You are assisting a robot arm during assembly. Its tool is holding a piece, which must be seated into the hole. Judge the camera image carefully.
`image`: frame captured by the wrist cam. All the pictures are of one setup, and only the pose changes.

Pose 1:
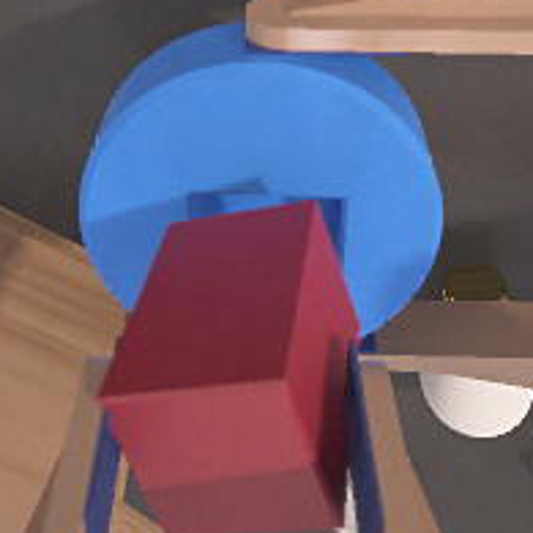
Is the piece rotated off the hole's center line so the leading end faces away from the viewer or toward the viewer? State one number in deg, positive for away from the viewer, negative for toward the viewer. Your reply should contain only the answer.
-1

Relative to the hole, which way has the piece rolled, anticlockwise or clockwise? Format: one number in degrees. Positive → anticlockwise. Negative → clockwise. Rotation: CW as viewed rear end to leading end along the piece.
+20

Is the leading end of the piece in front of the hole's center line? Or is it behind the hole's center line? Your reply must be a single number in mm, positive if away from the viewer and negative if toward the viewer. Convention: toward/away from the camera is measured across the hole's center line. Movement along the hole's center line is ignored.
-5.6

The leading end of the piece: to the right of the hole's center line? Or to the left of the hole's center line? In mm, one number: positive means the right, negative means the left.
0.0

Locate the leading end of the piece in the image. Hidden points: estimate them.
[265, 271]

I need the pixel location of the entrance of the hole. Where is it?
[265, 258]

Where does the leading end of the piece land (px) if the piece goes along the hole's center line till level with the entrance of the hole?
[266, 234]

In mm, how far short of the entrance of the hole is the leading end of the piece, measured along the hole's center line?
9.9 mm

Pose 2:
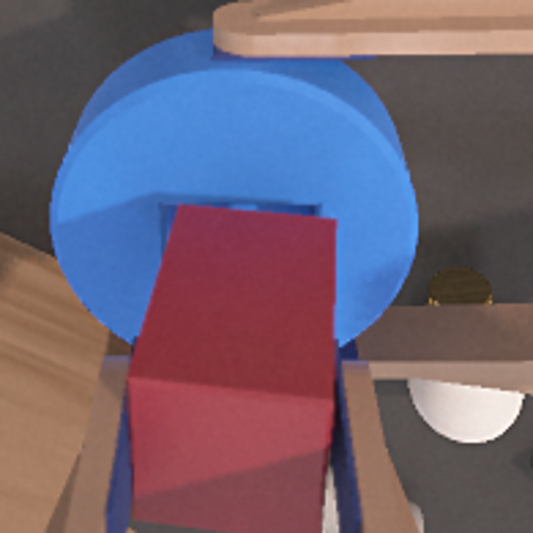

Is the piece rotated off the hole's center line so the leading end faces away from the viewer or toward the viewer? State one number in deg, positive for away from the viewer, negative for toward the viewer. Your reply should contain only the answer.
0

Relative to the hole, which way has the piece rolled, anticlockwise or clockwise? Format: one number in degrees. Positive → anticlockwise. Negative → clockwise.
-2

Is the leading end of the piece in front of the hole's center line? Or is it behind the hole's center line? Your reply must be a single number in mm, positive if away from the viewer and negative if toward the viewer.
-5.5

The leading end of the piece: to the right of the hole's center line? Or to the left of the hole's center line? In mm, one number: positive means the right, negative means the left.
+2.6

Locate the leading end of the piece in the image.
[255, 271]

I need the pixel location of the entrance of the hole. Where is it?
[240, 268]

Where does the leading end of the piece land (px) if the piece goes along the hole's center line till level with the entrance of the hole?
[255, 244]

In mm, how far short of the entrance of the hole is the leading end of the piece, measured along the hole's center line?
7.4 mm

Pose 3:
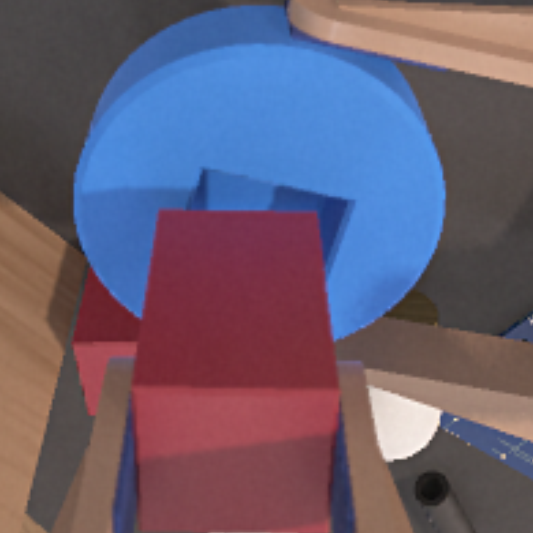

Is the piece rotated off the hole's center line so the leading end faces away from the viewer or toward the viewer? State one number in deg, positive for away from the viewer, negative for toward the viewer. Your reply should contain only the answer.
0

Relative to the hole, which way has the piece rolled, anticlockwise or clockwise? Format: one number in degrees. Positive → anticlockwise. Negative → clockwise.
+13

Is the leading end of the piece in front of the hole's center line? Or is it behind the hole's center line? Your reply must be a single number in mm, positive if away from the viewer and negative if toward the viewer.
-1.1

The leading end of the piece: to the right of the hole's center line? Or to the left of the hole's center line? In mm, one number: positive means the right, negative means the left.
-3.7

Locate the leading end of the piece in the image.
[236, 271]

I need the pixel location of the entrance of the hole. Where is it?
[257, 248]

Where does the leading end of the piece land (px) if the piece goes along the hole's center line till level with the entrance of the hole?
[237, 243]

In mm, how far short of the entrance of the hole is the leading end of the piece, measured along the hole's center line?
7.6 mm

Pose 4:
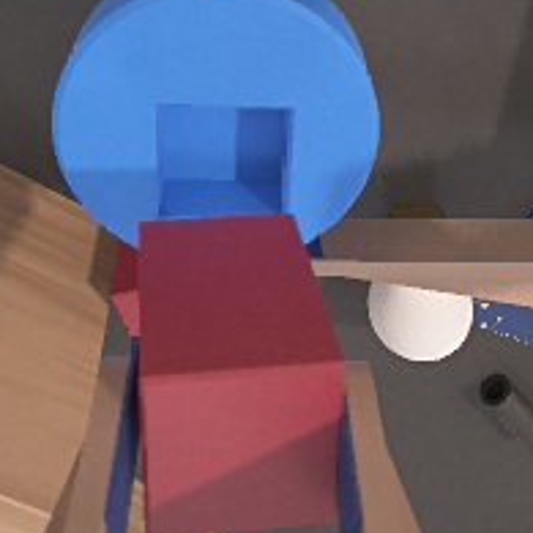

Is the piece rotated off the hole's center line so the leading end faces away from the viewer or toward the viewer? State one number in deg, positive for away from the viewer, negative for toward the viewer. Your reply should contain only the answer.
+6

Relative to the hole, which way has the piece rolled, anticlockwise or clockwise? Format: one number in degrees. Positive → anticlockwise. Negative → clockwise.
+1

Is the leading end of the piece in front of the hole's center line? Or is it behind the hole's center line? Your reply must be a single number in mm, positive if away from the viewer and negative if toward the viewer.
+3.5

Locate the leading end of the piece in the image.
[216, 282]

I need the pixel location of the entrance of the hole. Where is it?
[221, 166]

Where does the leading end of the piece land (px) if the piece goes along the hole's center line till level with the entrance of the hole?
[220, 180]

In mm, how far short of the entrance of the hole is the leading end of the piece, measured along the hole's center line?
30.9 mm

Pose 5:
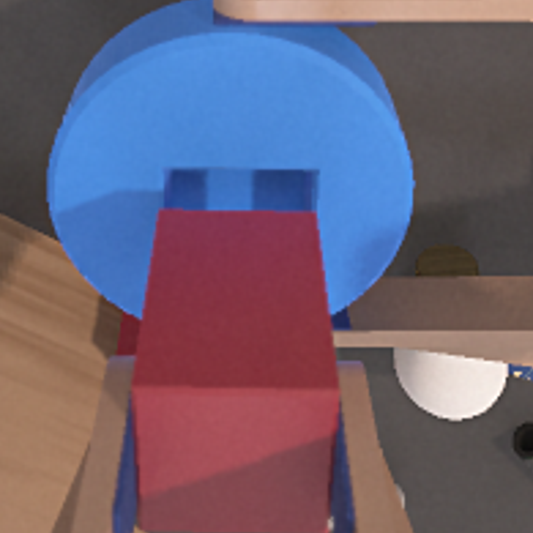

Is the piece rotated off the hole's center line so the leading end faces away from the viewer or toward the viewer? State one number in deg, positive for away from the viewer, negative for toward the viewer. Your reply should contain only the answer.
0

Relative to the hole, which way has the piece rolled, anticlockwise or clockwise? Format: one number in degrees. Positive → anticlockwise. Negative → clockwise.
0

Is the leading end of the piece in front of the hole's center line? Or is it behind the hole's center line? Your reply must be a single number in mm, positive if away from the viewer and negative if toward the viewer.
0.0

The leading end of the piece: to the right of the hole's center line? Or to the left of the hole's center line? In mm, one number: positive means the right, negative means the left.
0.0

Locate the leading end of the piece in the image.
[236, 271]

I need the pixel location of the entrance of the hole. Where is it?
[237, 234]

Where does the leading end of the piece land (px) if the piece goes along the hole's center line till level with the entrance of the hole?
[237, 234]

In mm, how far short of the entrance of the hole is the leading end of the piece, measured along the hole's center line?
10.3 mm

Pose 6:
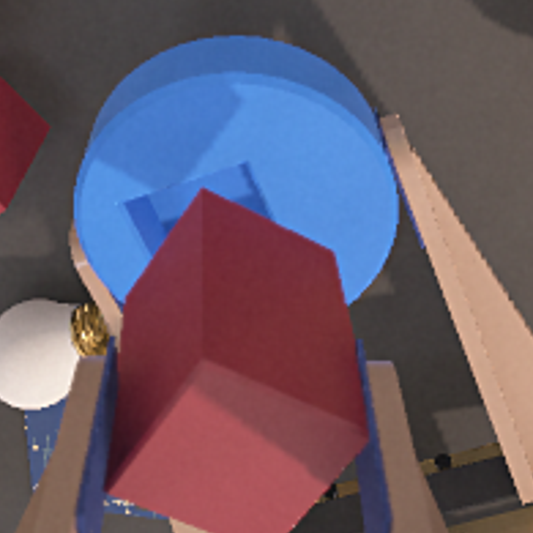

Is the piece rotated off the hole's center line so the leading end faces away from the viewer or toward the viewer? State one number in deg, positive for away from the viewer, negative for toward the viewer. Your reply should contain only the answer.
0

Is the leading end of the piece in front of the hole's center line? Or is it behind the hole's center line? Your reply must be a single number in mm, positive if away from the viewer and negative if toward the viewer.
-12.6

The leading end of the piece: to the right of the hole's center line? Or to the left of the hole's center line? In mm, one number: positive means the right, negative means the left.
+4.2

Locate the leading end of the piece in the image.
[228, 271]

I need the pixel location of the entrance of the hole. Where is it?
[208, 236]

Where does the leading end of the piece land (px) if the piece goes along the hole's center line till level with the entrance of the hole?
[231, 186]

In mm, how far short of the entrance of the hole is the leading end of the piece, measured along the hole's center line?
25.6 mm

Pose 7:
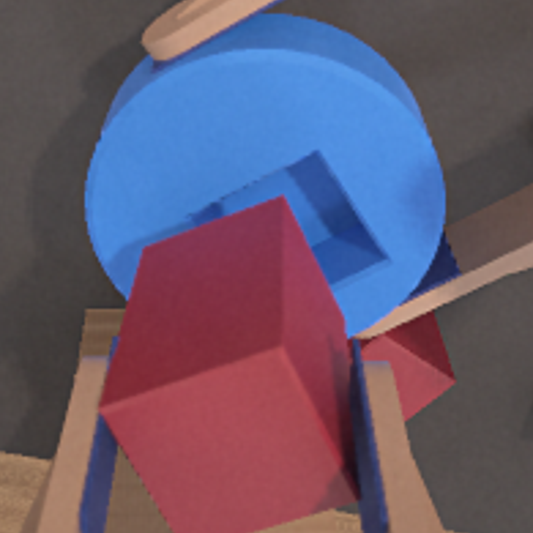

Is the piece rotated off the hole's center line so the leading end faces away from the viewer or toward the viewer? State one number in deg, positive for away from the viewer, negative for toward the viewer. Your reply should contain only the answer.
+3

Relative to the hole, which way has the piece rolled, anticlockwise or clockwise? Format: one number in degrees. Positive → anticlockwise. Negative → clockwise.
-7

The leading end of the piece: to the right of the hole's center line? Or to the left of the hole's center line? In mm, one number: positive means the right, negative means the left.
-8.1

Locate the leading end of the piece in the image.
[244, 280]

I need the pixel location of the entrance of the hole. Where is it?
[288, 241]

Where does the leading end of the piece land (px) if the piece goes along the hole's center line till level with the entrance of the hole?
[245, 240]

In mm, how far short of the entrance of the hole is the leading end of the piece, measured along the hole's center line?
11.5 mm

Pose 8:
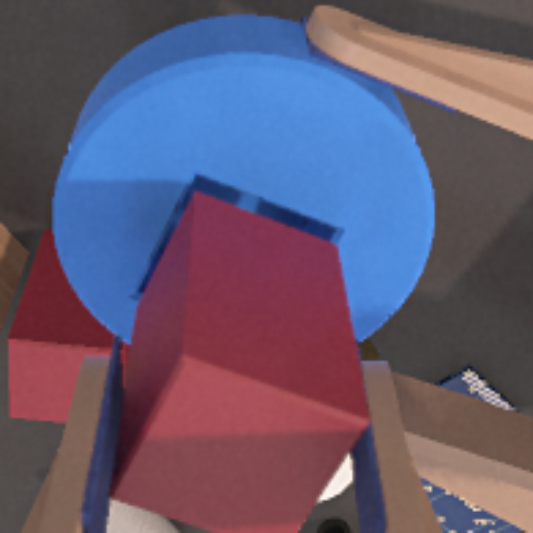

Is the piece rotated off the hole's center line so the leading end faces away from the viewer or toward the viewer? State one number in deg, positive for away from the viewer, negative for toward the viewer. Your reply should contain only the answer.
0

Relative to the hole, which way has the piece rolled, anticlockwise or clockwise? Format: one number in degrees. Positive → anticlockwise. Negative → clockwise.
0

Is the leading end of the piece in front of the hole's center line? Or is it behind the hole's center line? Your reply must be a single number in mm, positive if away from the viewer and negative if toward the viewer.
+0.1

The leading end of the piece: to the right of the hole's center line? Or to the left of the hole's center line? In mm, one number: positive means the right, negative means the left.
-0.1

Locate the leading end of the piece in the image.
[235, 275]

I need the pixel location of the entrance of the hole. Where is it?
[235, 264]

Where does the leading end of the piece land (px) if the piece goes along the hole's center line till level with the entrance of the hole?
[235, 265]

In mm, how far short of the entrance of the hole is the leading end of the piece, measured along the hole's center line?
2.7 mm
